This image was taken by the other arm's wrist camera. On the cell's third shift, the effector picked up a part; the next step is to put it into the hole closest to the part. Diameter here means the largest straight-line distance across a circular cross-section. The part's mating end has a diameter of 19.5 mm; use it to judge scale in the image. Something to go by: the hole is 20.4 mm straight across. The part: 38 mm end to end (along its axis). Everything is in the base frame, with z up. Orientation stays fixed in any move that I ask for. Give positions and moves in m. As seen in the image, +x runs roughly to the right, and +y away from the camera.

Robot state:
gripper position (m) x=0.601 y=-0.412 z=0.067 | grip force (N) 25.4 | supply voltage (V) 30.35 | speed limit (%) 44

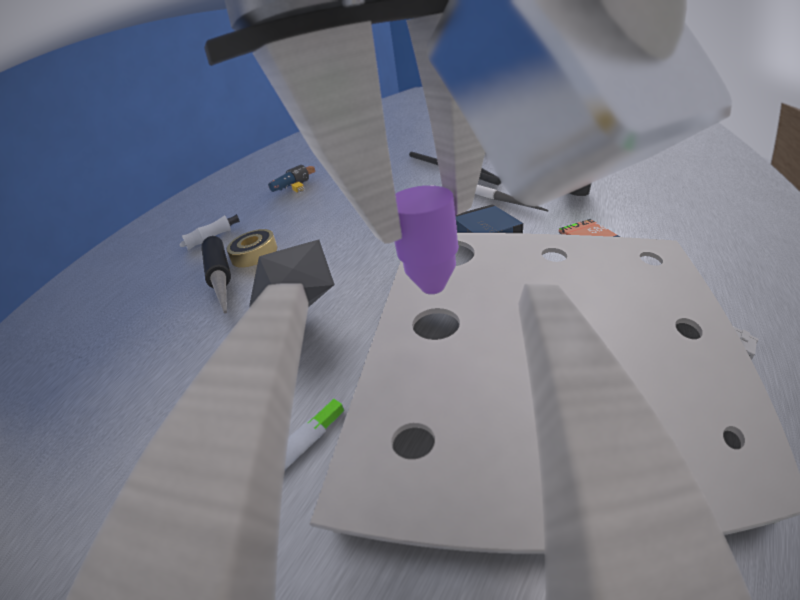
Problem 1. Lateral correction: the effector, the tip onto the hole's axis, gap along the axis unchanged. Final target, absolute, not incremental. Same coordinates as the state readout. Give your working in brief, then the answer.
Now at x=0.601 y=-0.412 z=0.067
Move by x=0.000 y=0.002 z=0.000
x: 0.601 + 0.000 = 0.601
y: -0.412 + 0.002 = -0.410
z: 0.067 + 0.000 = 0.067
Final answer: x=0.601 y=-0.410 z=0.067
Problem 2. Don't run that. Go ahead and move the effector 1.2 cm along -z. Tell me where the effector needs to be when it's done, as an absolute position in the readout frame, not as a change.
x=0.601 y=-0.412 z=0.055
